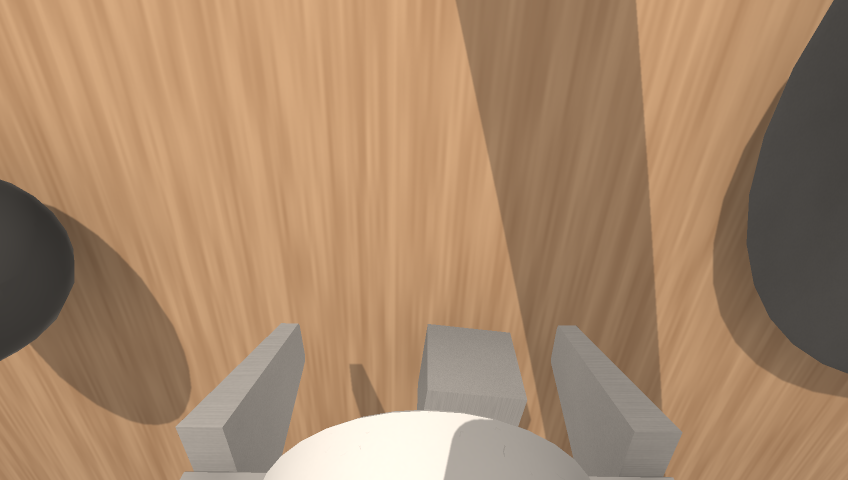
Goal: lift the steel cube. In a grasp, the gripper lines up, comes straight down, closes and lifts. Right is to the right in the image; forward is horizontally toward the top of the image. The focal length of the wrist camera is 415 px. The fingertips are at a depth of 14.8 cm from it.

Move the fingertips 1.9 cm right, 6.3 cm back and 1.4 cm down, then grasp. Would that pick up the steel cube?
Yes.

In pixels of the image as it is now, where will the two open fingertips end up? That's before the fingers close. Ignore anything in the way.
(369, 424) and (566, 426)

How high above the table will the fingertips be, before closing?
2.2 cm

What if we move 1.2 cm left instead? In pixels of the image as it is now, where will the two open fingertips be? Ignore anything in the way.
(268, 340) and (519, 342)
